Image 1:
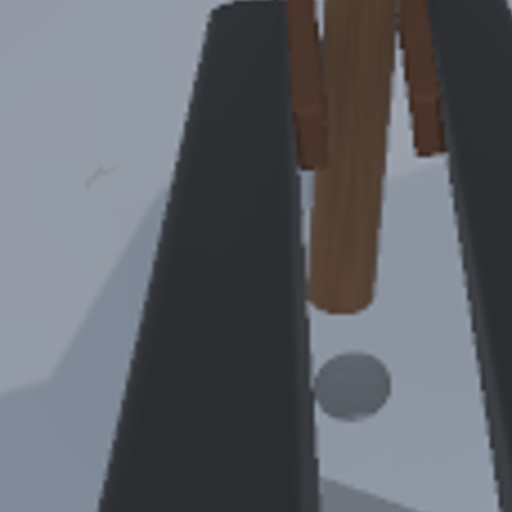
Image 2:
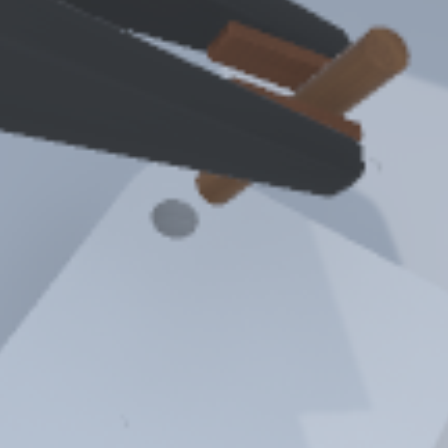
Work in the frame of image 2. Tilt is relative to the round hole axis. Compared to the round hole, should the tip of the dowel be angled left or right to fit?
Right.
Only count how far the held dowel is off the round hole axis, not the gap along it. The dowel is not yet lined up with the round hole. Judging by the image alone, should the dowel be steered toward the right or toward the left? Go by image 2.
Toward the left
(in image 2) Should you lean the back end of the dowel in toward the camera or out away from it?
away
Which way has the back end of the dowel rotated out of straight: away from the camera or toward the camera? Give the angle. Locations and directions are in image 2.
Toward the camera, 5.1°
